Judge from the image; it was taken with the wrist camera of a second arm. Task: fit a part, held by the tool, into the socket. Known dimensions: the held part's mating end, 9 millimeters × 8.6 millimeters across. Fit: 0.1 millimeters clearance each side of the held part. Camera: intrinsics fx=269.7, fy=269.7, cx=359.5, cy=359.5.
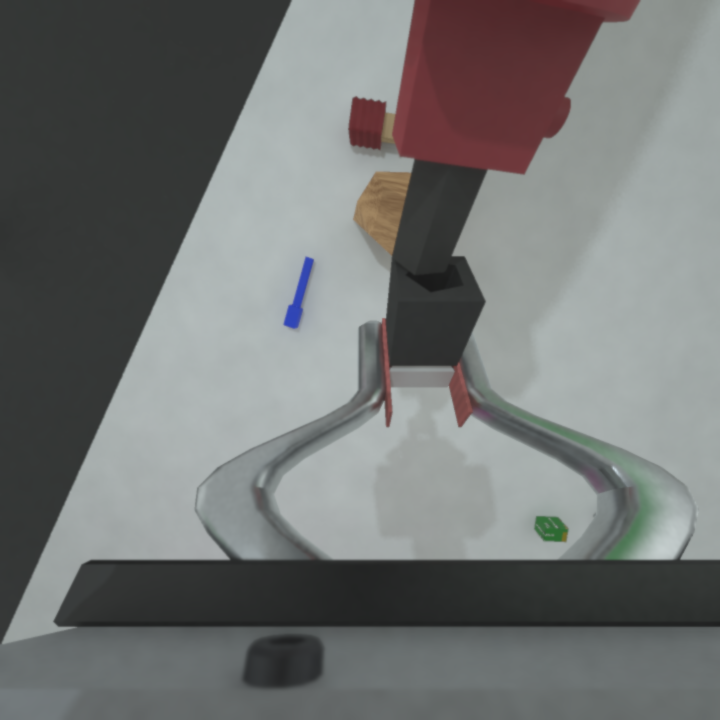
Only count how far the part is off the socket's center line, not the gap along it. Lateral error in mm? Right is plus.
-3.0 mm
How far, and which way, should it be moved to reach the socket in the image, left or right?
3.0 mm right
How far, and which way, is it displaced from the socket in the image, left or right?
3.0 mm left
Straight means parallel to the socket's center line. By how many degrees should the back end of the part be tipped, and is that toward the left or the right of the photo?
7°, toward the left.
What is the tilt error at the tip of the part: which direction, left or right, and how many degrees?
Left, 7°
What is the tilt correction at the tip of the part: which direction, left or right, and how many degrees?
Right, 7°
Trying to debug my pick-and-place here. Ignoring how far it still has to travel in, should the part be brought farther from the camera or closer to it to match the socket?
Closer
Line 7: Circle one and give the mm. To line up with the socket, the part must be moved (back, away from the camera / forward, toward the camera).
Forward, toward the camera, 2.4 mm
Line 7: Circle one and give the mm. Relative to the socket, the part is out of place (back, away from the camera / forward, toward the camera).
Back, away from the camera, 2.4 mm
